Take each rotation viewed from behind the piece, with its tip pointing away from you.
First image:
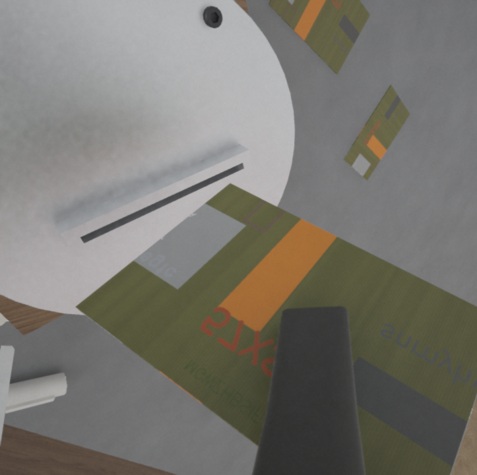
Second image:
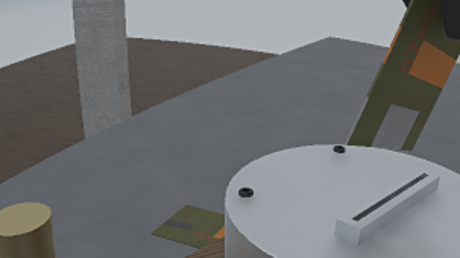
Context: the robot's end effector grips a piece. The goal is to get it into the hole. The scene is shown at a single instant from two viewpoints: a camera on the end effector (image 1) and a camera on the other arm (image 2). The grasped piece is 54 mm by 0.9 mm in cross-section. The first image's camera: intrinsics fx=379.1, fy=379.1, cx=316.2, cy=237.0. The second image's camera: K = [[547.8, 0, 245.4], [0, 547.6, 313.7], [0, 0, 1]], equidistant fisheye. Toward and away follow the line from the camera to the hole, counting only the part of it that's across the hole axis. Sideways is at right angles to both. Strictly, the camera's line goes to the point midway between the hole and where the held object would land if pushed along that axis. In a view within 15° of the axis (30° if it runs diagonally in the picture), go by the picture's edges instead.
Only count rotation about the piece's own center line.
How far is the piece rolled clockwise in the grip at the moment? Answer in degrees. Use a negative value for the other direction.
-2

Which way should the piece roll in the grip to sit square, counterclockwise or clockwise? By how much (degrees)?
clockwise, 2°
